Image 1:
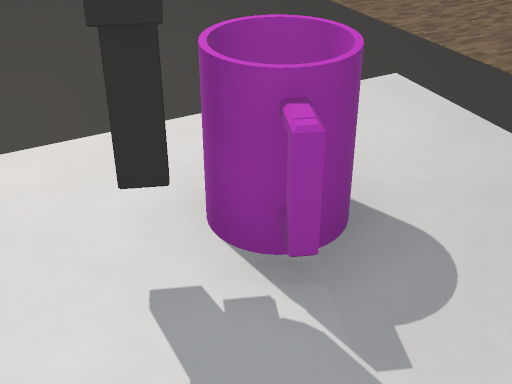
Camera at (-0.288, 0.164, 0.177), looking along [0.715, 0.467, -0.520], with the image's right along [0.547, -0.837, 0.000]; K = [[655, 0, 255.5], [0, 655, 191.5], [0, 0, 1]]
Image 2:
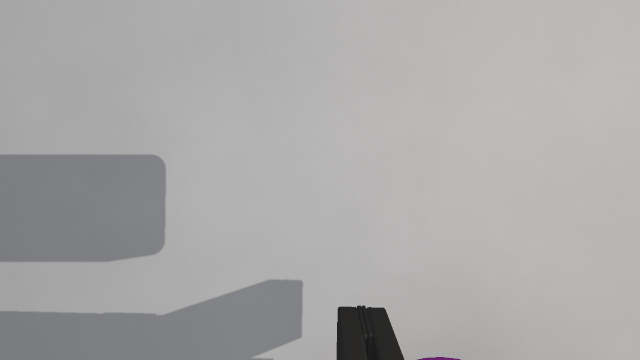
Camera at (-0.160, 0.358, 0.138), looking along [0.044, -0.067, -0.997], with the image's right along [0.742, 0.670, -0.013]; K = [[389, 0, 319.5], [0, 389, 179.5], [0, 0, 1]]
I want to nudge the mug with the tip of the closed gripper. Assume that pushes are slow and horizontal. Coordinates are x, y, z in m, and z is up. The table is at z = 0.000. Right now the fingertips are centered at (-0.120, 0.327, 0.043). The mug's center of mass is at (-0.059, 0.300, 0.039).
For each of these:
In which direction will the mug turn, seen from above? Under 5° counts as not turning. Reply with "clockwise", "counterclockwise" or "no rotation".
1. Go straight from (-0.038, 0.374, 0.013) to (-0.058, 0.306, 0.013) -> no rotation
